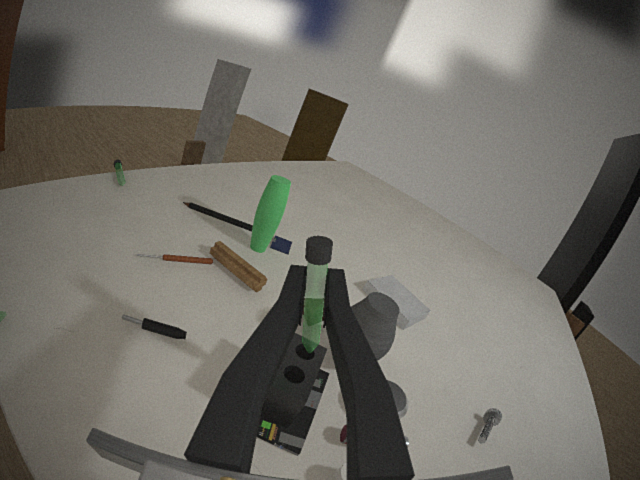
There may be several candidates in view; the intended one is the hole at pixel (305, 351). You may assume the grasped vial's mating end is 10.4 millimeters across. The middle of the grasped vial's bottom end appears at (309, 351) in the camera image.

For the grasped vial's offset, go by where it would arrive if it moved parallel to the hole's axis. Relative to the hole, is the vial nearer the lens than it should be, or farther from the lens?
Nearer

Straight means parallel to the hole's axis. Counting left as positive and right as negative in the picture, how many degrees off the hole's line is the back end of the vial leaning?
16°
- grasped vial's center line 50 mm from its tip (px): (315, 287)
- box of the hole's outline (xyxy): [295, 343, 314, 359]
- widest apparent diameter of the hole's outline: 21 px
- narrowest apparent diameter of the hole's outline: 14 px
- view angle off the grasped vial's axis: 43°
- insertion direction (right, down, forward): [-0.37, 0.82, 0.44]
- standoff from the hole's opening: 11.1 mm
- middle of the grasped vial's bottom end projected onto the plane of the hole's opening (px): (303, 361)
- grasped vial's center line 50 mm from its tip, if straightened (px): (342, 293)
